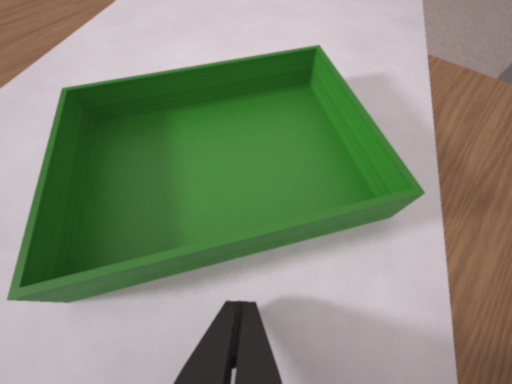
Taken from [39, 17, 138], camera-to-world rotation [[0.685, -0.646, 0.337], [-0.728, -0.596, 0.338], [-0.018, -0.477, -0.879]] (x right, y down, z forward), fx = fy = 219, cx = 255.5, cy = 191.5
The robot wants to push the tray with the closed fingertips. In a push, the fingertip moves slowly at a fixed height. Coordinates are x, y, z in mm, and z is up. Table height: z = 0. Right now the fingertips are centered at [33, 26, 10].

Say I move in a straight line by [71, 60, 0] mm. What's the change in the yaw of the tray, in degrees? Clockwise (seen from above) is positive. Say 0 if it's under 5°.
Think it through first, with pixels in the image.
The push goes from [241, 306] to [252, 161].
In the image, it goes mostly up.
The center of mass is at [219, 155].
The push's line passes right of the center of mass.
Pushing up, right of the center of mass, turns it counterclockwise.
Answer: -14
